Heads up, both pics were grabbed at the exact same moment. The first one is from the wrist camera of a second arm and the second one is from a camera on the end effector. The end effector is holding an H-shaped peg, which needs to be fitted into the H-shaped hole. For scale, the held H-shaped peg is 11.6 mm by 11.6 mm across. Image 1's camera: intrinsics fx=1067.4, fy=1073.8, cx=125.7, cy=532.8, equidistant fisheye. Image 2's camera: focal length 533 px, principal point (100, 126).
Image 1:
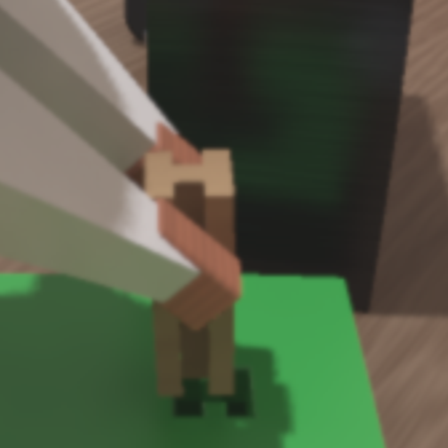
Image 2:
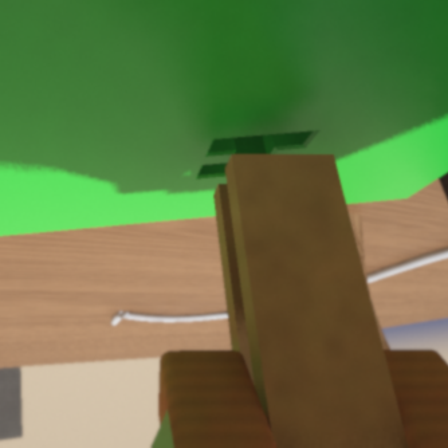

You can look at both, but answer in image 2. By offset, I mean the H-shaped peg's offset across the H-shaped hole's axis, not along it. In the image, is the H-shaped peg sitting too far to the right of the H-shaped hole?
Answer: Yes

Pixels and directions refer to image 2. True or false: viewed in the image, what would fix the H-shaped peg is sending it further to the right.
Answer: False

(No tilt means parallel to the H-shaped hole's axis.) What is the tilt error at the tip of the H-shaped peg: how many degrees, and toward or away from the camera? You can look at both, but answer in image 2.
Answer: 5.2° away from the camera

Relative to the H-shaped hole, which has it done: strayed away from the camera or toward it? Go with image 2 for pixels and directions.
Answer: toward

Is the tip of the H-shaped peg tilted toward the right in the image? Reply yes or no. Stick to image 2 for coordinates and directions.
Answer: yes

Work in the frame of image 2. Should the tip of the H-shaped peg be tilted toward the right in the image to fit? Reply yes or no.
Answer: no
